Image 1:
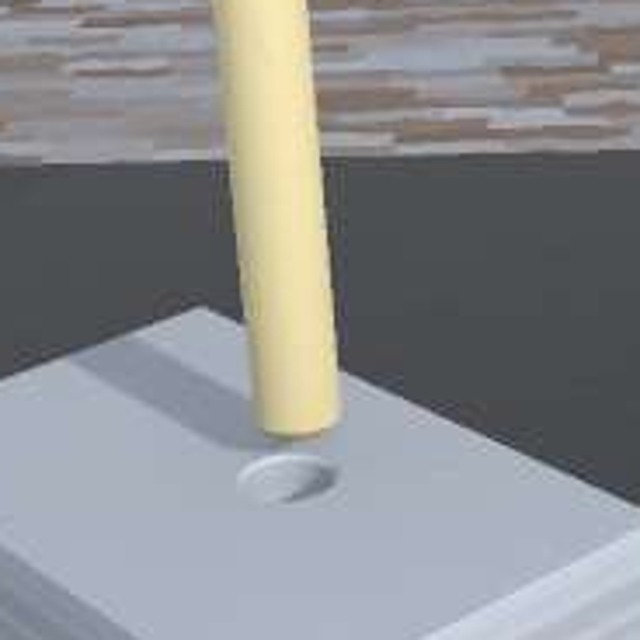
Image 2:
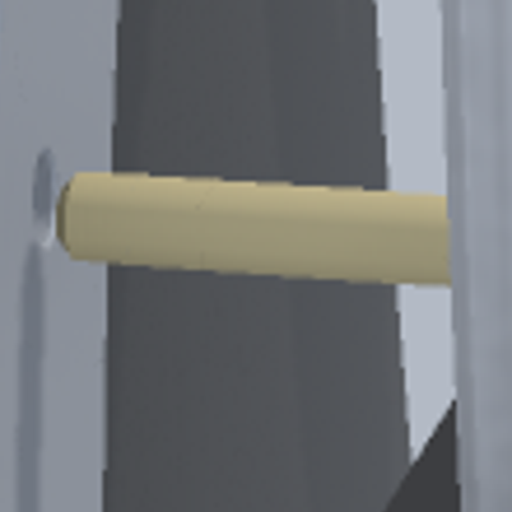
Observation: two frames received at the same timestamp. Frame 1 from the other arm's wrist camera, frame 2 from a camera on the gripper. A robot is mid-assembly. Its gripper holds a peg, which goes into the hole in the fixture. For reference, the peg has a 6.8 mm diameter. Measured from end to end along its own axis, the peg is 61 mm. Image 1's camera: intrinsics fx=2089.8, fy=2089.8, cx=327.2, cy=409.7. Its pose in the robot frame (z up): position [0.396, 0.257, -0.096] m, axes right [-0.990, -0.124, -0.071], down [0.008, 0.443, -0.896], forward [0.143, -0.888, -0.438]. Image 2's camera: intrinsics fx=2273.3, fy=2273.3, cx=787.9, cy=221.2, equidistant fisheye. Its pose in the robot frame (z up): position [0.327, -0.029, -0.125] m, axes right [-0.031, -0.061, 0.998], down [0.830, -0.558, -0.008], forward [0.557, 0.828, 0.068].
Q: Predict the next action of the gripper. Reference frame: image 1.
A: Tilt the peg's tail end 6° toward the camera, pivoting on its tip. Move the peg 0.1 cm left and 0.3 cm toward the camera. Then slide it straight in.
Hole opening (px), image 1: (288, 476)
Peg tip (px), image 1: (299, 431)
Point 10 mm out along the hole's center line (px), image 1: (277, 359)
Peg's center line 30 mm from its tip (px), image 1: (264, 49)
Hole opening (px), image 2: (46, 198)
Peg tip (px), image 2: (64, 215)
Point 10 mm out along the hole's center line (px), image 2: (170, 197)
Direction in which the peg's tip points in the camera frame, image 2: [-1.00, -0.07, 0.00]
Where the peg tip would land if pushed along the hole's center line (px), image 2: (36, 215)
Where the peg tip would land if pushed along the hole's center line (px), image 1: (301, 457)
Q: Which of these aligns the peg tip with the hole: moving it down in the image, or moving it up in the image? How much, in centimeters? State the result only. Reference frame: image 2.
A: Up, 0.1 cm
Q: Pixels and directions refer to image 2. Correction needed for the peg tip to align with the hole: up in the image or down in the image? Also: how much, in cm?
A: Up, 0.1 cm
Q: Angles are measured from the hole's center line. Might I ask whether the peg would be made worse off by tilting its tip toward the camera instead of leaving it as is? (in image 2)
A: No
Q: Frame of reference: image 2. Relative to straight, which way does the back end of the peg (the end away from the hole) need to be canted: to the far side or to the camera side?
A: Far side
